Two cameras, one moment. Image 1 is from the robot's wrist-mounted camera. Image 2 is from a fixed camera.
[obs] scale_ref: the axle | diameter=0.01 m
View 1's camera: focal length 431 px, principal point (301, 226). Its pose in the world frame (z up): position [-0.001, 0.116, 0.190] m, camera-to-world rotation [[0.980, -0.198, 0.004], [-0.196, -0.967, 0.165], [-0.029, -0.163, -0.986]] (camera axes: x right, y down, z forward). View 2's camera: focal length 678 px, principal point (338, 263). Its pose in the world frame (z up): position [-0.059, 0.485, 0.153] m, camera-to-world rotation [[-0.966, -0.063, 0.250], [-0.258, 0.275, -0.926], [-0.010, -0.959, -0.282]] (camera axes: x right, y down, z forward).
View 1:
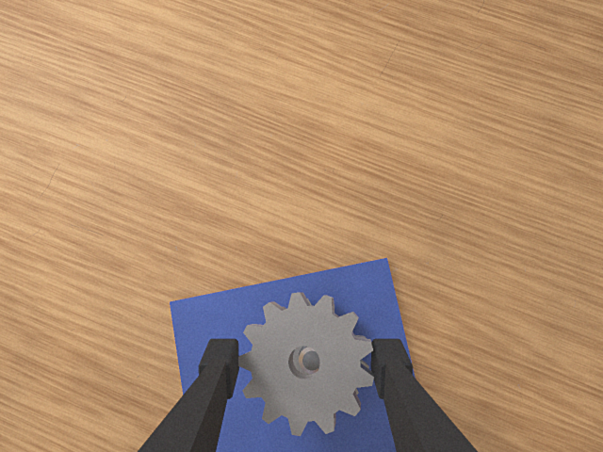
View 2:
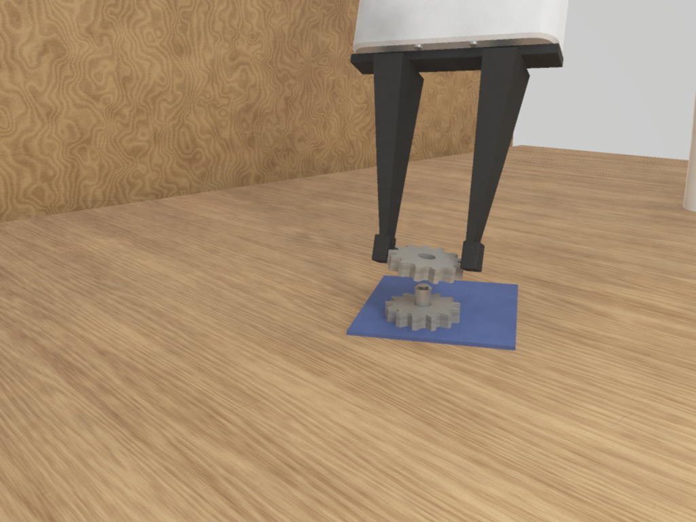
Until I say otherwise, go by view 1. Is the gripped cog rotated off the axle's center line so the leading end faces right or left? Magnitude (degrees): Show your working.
Leading end at (307, 358)
10 mm back along its center line: (303, 363)
If it were straight, that would be at (307, 363)
The difference has a component of 3.8 px left
At about 3.06 px/mm, that's 3.8 / 3.06 = 1.2 mm
Its back end leans asin(1.2 / 10) = 7° that way, so its leading end points right
Answer: right, 7°

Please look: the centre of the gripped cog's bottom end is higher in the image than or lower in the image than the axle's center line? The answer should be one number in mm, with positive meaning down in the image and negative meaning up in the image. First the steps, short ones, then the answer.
Leading end at (307, 358), axle at (311, 360)
Gap along the axis ≈ 10.6 mm
Pushed straight on, it lands at (308, 354)
Its miss has a component of 5.9 px up in the image
Scale that way ≈ 2.78 px/mm
Offset = 5.9 / 2.78 = 2.1 mm
Answer: -2.1
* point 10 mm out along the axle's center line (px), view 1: (311, 364)
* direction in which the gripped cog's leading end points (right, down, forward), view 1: [0.15, 0.16, 0.98]
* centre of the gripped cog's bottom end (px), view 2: (424, 269)
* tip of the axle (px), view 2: (423, 285)
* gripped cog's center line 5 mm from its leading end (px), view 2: (425, 261)
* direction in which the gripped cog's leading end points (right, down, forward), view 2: [-0.10, 0.94, 0.33]
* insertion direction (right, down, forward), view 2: [0.01, 0.96, 0.28]
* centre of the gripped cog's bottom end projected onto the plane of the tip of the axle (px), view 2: (424, 286)
